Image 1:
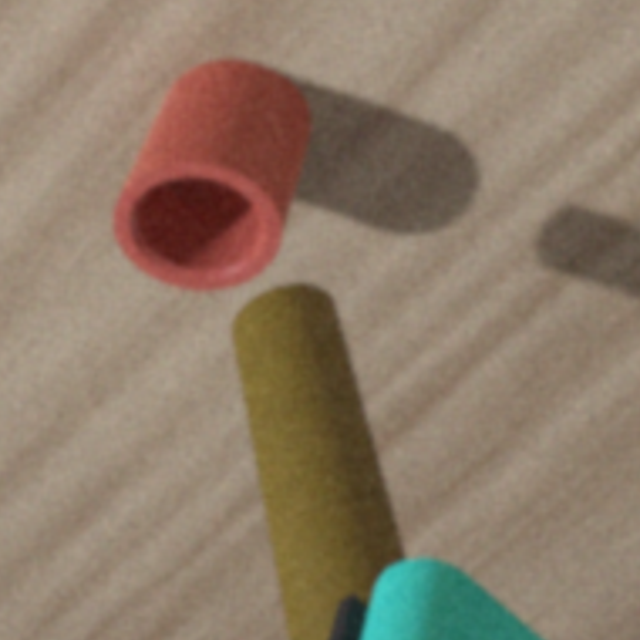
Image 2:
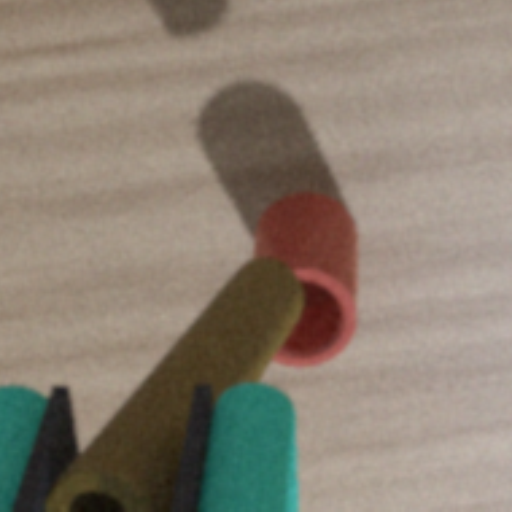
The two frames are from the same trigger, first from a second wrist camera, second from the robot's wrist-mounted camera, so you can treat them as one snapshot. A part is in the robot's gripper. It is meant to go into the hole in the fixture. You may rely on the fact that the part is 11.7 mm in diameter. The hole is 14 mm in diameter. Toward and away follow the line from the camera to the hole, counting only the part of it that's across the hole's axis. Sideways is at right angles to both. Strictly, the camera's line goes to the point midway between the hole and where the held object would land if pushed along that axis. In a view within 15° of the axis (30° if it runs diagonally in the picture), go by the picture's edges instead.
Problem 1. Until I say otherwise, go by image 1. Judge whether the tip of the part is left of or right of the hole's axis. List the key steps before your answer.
Tip at [284, 320], hole at [198, 228]
Gap along the axis ≈ 9.2 mm
Pushed straight in, it lands at [298, 265]
Its miss has a component of 106.8 px right
Scale that way ≈ 8.75 px/mm
Offset = 106.8 / 8.75 = 12.2 mm
So: right

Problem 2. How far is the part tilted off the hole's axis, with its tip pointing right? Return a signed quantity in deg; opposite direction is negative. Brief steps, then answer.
Tip at [284, 320]
30 mm back along its center line: [339, 555]
If it were straight, that would be at [226, 553]
The difference has a component of 111.1 px right
At about 10.81 px/mm, that's 111.1 / 10.81 = 10.3 mm
Its back end leans asin(10.3 / 30) = 20° that way, so its tip points left
So: -20

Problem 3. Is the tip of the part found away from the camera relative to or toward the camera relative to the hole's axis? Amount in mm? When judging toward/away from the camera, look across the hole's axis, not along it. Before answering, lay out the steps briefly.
Image 1: tip at [284, 320], hole at [198, 228]
Image 2: tip at [266, 295], hole at [299, 318]
Let g be the gap along the axis, d the offset away from image 1's camera, and s the offset to the right in image 1
s ≈ 12.2 mm
In image 1 it looks 7.2 mm out along the axis: 0.66 g + 0.75 d - 0.04 s = 7.2
In image 2 it looks -2.9 mm out along the axis: 0.63 g - 0.45 d - 0.63 s = -2.9
Solving: g = 9.2 mm, d = 2.2 mm
So: away, 2.2 mm
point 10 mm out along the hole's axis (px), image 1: [176, 288]
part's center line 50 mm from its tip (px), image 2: [136, 475]
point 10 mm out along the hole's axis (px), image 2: [295, 363]
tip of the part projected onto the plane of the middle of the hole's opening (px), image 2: [271, 257]

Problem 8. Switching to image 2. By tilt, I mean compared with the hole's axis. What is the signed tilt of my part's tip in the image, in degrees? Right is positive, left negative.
12°

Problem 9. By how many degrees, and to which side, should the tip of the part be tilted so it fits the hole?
12° to the left
